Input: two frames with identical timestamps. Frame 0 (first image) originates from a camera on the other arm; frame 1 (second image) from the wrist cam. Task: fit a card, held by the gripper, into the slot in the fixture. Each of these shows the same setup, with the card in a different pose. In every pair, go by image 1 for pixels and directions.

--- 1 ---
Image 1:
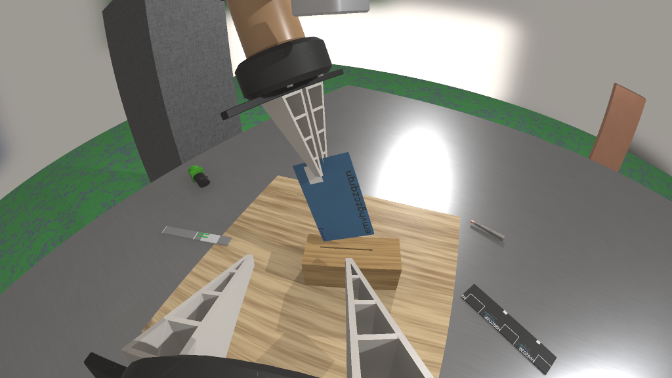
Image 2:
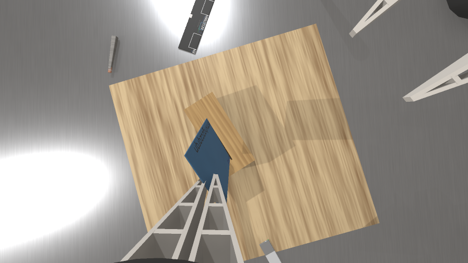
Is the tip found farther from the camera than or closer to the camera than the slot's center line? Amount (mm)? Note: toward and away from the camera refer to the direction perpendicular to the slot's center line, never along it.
closer, 1.9 mm
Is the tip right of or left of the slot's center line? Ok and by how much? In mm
right, 2.0 mm
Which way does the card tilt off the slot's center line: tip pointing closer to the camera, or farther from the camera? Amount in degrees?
closer, 12°
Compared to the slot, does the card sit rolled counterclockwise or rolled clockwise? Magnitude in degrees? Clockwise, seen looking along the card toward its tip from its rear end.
clockwise, 6°
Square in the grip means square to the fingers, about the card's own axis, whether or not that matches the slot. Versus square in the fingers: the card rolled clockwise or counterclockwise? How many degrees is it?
counterclockwise, 28°

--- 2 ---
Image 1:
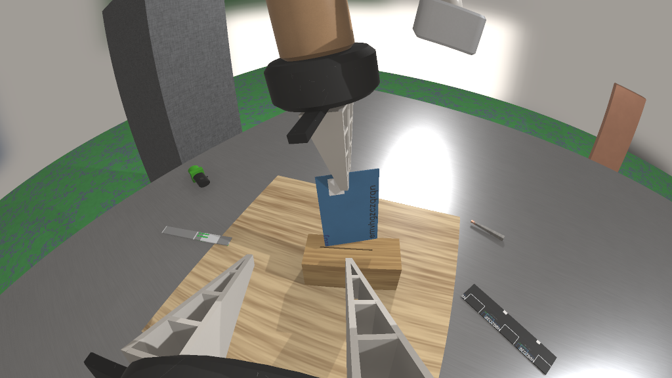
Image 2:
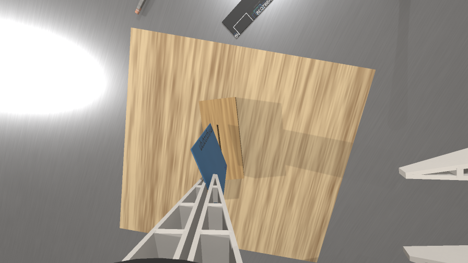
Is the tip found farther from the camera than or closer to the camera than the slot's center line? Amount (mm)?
closer, 0.1 mm
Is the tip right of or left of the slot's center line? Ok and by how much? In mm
right, 5.3 mm
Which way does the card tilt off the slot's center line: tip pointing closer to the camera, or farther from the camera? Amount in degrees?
farther, 1°
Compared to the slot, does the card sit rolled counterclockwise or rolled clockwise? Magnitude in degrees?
counterclockwise, 13°
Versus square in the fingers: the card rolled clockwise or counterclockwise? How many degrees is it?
counterclockwise, 20°

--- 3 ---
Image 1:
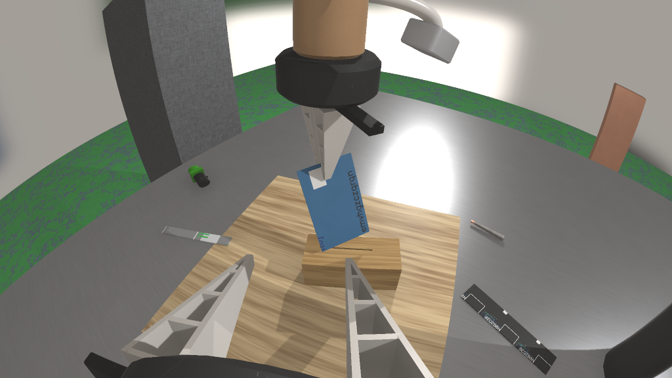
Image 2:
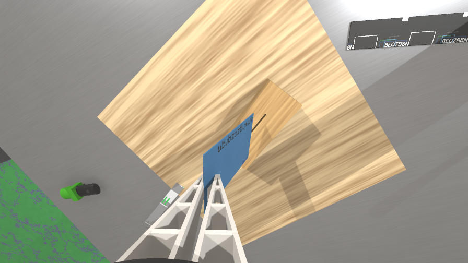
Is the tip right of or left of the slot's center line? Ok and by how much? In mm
right, 0.1 mm
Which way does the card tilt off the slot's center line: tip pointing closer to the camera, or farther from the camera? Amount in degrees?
closer, 16°
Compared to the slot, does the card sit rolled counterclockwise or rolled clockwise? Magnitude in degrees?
counterclockwise, 29°
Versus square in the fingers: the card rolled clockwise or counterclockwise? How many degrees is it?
clockwise, 4°

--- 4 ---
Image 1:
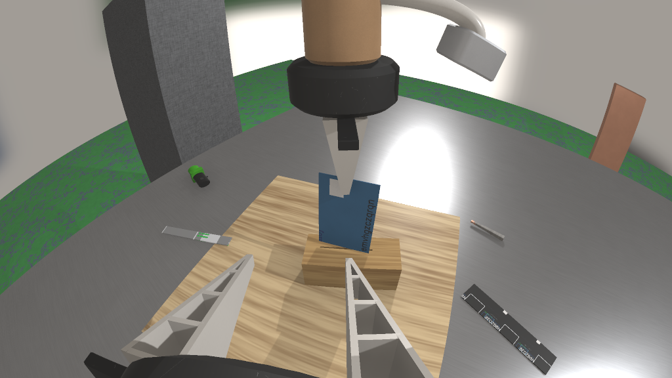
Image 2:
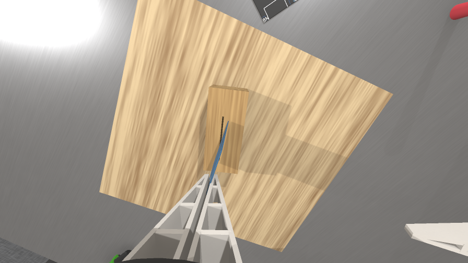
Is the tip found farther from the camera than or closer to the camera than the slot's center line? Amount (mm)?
closer, 0.5 mm
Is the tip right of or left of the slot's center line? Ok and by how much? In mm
left, 2.7 mm
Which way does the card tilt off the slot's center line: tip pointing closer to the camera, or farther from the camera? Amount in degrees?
0°
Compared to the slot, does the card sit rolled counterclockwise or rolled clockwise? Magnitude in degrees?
clockwise, 12°
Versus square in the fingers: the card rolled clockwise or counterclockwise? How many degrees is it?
clockwise, 18°
